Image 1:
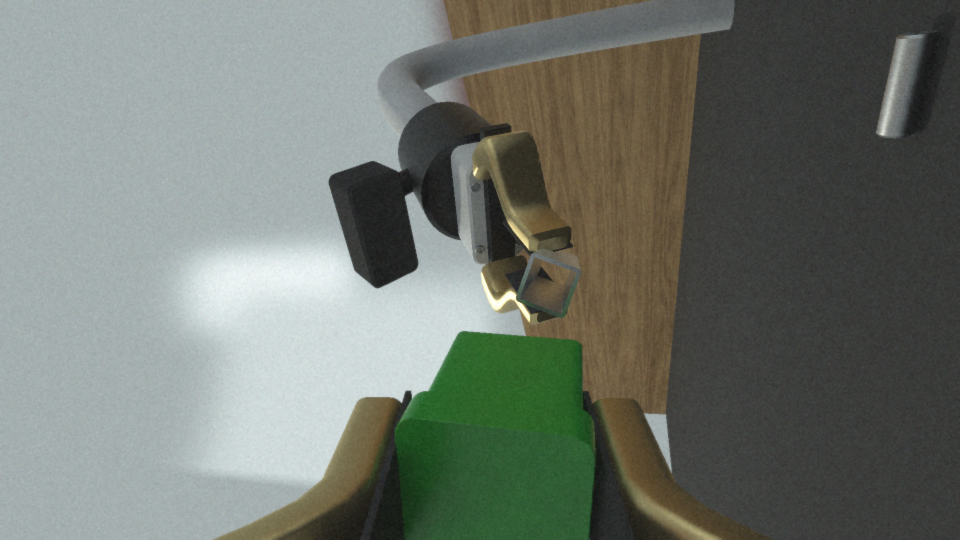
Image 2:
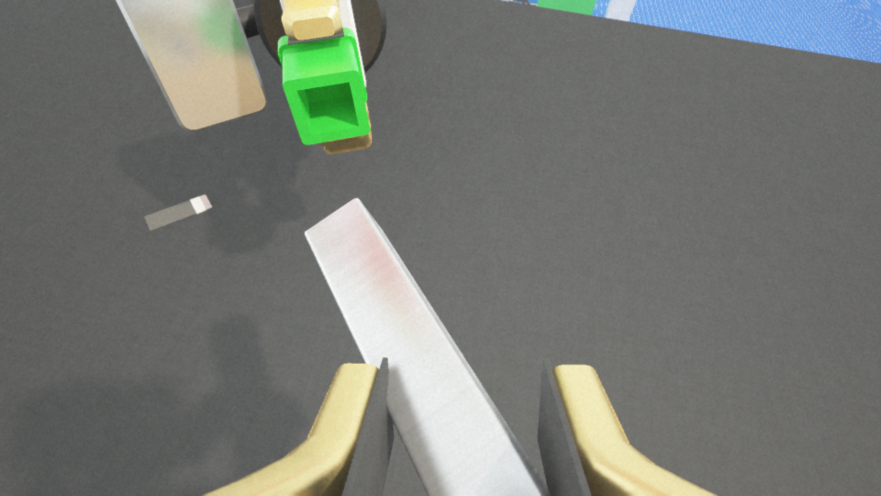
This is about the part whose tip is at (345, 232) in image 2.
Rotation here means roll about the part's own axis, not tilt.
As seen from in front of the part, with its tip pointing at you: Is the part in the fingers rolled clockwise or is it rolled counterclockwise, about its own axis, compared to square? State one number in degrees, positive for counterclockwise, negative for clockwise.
-17
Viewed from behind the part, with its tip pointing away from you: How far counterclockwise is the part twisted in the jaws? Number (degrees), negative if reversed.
17
